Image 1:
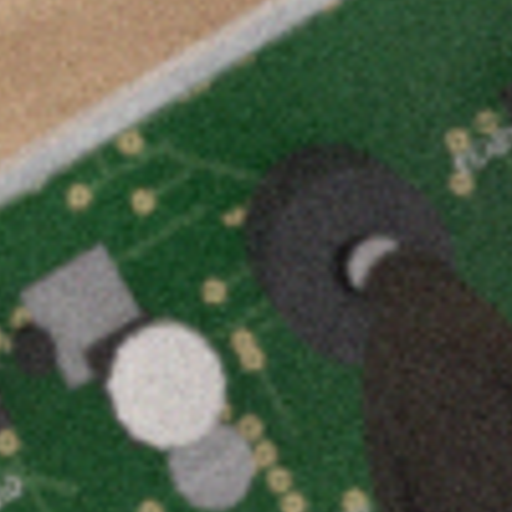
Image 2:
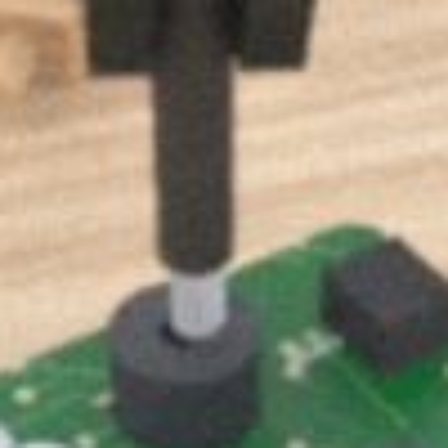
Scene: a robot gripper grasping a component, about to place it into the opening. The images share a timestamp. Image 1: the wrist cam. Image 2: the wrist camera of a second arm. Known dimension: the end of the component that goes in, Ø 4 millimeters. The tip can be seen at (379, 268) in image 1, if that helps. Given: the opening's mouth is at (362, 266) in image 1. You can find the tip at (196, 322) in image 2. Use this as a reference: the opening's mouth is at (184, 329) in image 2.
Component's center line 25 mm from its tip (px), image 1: (494, 383)
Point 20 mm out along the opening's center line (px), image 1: (447, 354)
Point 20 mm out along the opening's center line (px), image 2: (181, 132)
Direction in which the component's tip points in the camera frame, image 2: [-0.02, 0.71, 0.70]
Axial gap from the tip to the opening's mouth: 0.7 mm
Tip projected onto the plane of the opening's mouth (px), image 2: (196, 328)
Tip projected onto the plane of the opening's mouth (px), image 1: (376, 265)
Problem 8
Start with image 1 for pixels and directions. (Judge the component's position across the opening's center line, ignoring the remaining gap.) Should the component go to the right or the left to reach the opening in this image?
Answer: The left
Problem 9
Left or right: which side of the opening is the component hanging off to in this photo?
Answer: right
